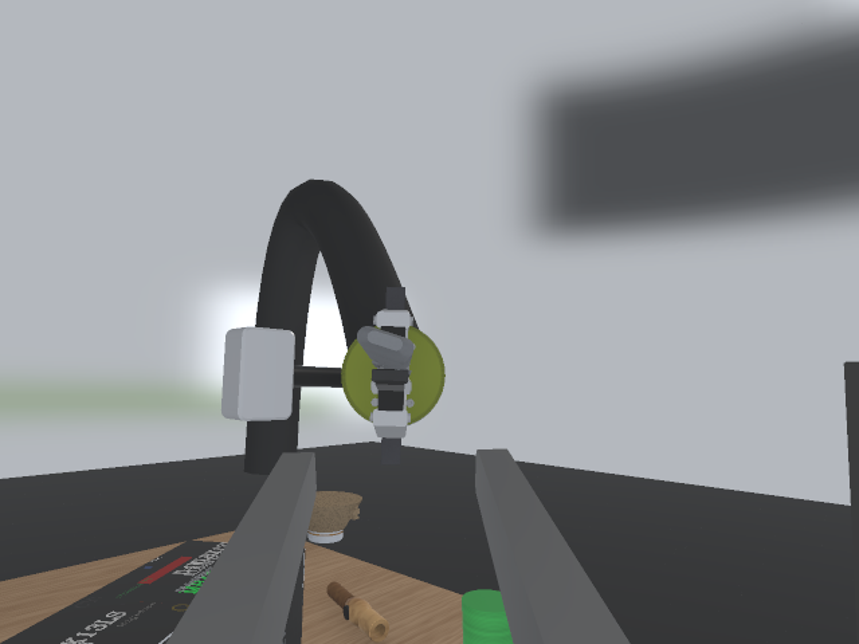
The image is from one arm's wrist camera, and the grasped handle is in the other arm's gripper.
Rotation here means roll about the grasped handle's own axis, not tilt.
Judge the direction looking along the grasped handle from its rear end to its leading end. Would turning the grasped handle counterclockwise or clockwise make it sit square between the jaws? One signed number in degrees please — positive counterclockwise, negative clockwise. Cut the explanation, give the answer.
-16.3
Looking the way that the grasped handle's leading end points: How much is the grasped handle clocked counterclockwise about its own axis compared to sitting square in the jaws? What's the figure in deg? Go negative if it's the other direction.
16.3
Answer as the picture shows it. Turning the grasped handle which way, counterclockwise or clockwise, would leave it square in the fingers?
counterclockwise
